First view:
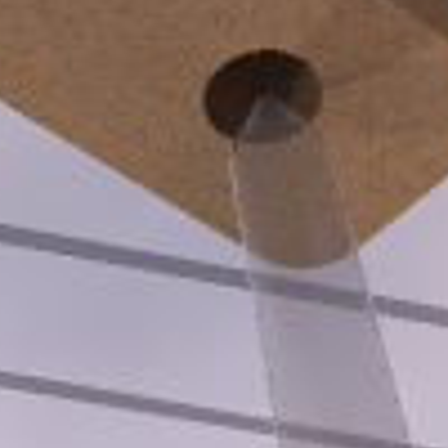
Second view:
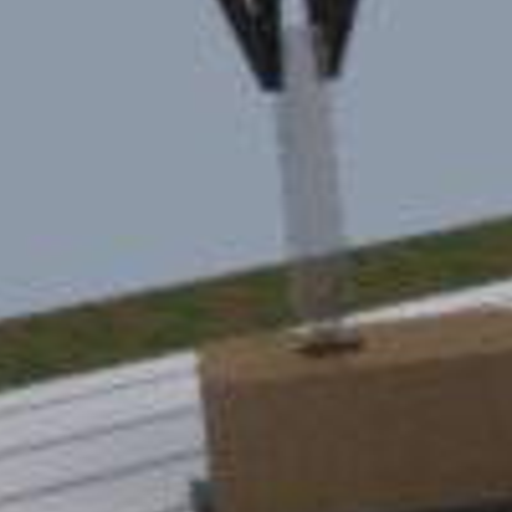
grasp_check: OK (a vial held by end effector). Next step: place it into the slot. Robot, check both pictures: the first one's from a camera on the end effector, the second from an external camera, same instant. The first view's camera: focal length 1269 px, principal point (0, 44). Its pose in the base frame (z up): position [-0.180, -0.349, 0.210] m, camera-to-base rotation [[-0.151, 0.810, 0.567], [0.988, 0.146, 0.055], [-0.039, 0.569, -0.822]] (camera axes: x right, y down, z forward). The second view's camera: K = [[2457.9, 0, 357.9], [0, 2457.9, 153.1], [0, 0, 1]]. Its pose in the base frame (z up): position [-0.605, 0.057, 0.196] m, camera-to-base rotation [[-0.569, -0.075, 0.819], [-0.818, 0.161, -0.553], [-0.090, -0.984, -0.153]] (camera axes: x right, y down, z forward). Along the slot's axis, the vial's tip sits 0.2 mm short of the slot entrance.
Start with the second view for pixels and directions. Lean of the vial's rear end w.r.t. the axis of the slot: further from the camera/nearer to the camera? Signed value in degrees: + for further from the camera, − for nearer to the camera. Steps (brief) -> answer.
If it were straight, the vial would be seen about 77° from end-on
It's seen about 77° from end-on
Its rear end leans 77 - 77 = 0°
Answer: 0
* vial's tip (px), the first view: (267, 104)
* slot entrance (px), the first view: (262, 98)
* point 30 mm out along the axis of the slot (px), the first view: (290, 225)
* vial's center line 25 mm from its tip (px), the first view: (290, 208)
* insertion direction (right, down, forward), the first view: [0.04, -0.57, 0.82]
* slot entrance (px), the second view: (331, 348)
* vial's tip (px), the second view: (326, 348)
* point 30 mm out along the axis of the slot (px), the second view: (321, 239)
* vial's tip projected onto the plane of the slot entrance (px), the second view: (326, 348)
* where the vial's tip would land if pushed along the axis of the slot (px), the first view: (267, 103)
